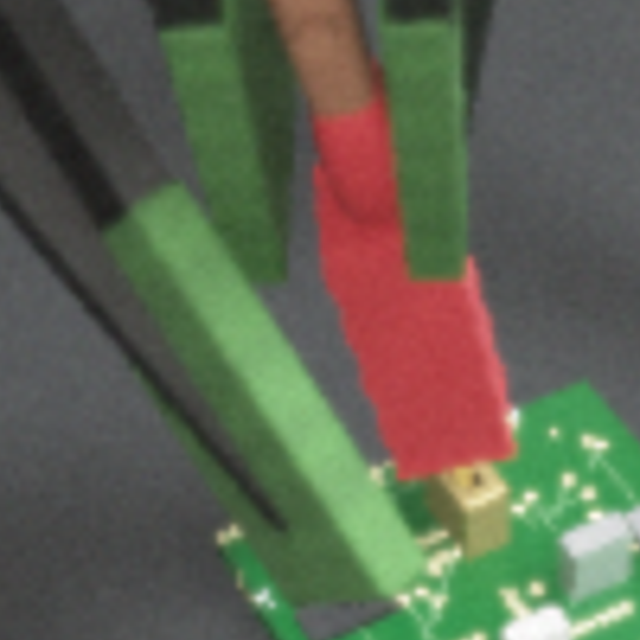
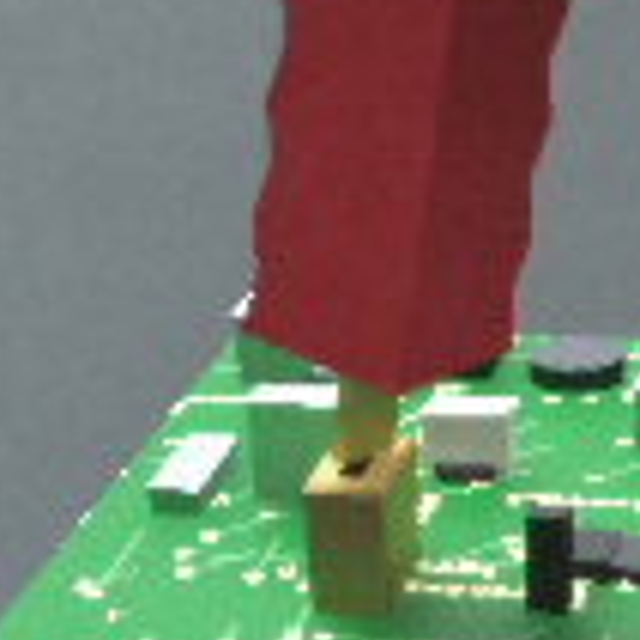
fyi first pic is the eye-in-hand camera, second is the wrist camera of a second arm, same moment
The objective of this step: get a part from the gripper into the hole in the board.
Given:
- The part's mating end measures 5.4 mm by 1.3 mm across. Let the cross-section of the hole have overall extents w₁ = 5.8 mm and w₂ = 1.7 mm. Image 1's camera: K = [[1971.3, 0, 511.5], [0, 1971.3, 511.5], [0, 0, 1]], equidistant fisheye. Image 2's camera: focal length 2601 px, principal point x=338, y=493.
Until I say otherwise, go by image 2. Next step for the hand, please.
Tilt the part's back end 11° to the left and 3° further from the camera, pivoting on its lower end. Twist it 23° anticlockwise, as seen from its back end. Then guide it straight in.

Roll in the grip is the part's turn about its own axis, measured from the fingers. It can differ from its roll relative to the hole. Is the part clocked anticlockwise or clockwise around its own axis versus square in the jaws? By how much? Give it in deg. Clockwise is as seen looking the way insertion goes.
Hard to tell from this view: somewhere between 14° clockwise and 20° anticlockwise. I'd look again from closer, or from another side.

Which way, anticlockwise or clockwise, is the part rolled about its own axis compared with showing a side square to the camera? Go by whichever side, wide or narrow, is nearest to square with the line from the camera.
Clockwise

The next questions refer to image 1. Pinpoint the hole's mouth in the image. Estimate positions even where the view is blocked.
x=465, y=468

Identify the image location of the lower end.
x=464, y=466

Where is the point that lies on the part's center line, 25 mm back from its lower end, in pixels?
x=416, y=316

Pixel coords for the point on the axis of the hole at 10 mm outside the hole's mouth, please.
x=462, y=404

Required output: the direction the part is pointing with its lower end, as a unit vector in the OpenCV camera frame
[0.17, 0.57, 0.80]

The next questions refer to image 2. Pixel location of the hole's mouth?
x=359, y=459

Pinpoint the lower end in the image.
x=361, y=453

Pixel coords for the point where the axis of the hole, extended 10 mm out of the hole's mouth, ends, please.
x=351, y=314

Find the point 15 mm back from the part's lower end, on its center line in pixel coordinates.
x=392, y=236

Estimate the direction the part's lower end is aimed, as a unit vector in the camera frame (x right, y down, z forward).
[-0.13, 0.89, 0.43]

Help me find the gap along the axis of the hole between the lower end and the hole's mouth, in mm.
0.5

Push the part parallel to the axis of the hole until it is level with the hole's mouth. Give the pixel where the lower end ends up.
x=361, y=459

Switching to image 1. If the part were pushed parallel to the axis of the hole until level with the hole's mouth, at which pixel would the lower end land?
x=464, y=469
